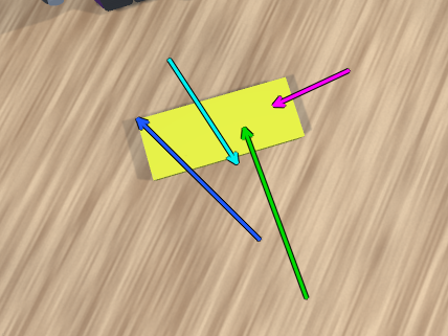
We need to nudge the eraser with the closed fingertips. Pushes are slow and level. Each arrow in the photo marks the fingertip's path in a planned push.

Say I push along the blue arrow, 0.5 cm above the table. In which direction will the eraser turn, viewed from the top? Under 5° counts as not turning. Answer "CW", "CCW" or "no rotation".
CW
